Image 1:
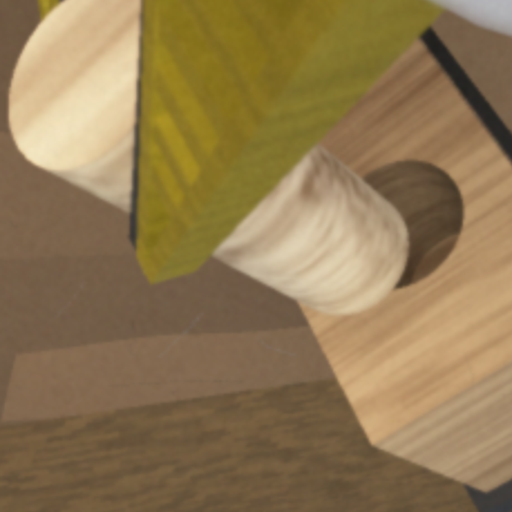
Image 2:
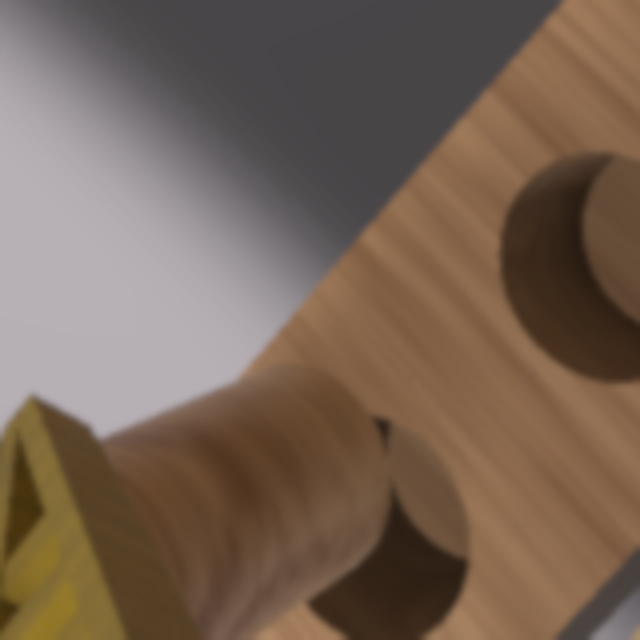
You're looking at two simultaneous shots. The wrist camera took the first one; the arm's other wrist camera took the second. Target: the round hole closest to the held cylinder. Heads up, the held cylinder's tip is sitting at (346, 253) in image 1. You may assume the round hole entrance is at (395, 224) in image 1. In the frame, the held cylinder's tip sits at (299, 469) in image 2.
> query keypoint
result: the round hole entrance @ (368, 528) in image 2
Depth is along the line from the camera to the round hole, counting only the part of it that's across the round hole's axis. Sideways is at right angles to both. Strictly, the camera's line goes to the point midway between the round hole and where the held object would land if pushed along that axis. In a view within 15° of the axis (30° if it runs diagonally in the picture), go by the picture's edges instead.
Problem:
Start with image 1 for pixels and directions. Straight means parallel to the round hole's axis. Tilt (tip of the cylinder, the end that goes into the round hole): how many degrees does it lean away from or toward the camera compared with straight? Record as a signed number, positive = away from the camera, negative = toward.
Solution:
3°
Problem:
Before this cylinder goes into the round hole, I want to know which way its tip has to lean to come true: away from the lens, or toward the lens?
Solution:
Toward the lens
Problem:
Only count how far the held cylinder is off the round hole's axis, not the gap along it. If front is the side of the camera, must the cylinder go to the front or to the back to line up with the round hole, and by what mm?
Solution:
To the front, 1.4 mm.
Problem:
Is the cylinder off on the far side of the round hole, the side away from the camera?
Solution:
Yes
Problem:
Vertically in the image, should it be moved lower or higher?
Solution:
Higher
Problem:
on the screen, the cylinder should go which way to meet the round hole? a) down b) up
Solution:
b
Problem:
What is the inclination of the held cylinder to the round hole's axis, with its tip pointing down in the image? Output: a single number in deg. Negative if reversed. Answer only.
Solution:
-1
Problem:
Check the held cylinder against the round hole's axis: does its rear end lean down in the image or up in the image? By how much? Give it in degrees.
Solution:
down, 1°
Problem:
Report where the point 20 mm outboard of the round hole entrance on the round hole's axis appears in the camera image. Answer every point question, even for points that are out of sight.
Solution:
(318, 157)
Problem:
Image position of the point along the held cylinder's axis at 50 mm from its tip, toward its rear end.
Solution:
(85, 79)
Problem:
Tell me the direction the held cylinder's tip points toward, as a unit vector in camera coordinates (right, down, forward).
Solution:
[0.59, 0.21, 0.78]
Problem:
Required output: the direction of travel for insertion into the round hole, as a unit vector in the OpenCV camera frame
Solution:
[0.61, 0.26, 0.75]
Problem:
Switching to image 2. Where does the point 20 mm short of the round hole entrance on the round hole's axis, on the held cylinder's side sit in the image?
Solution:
(256, 601)
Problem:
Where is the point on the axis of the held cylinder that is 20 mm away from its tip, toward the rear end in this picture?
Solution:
(166, 543)
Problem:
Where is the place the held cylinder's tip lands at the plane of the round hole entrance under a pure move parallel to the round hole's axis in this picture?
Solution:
(309, 464)
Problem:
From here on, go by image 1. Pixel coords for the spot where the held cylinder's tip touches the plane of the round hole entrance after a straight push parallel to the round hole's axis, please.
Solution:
(352, 258)
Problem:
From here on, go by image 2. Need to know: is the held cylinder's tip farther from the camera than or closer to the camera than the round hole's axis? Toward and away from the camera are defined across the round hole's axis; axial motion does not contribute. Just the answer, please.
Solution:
farther
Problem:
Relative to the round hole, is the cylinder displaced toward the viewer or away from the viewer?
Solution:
Away from the viewer
